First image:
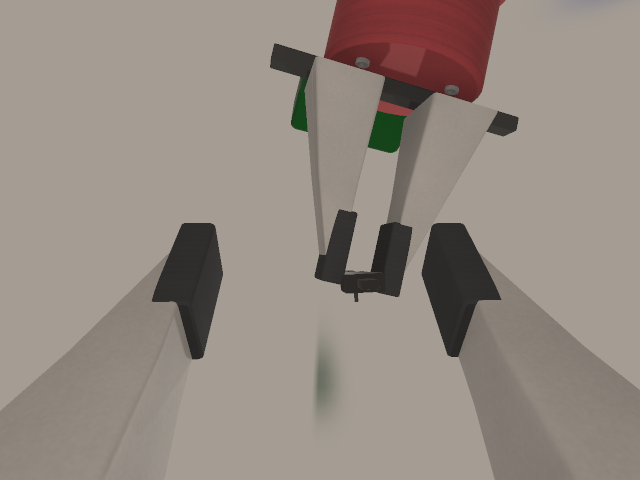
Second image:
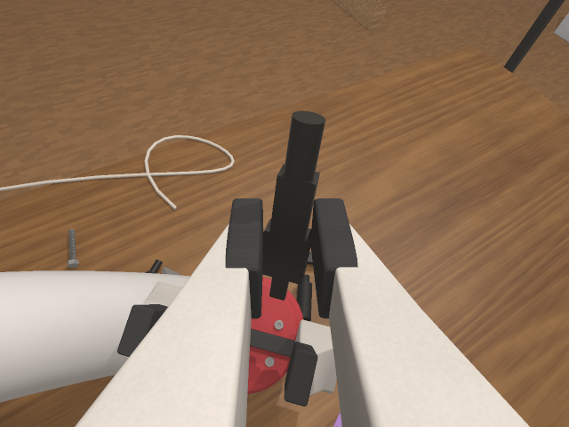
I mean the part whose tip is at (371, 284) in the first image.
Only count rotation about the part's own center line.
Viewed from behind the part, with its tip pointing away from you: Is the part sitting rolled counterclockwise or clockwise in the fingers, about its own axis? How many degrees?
Clockwise, 15 deg
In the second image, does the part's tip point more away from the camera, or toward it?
Away
